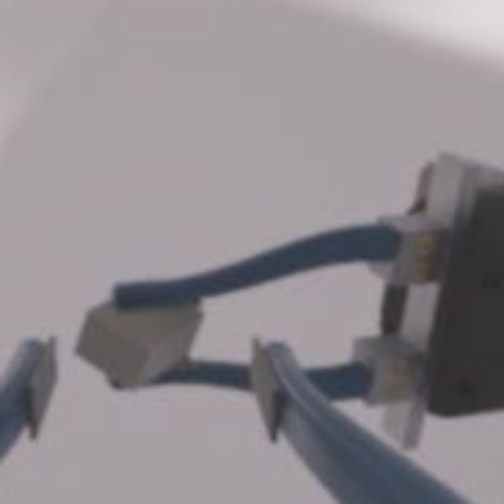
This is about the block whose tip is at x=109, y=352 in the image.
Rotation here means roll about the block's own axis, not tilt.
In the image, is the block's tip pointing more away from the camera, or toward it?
Toward

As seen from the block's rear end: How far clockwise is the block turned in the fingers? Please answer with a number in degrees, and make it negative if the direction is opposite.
-14

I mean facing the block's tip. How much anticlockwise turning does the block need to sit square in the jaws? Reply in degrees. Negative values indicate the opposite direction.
14
